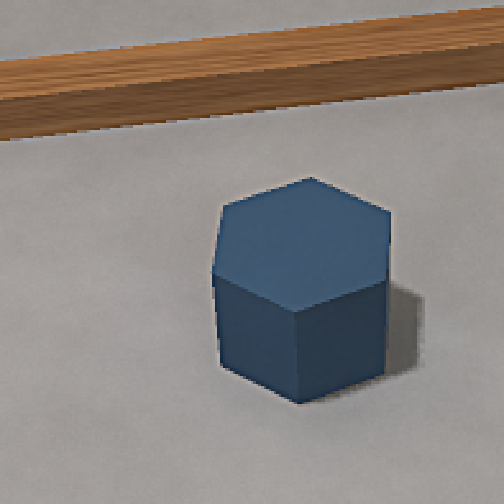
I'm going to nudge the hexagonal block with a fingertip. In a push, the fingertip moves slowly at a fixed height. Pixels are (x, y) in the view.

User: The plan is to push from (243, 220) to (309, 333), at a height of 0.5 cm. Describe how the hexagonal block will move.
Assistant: It slides along with almost no turn.
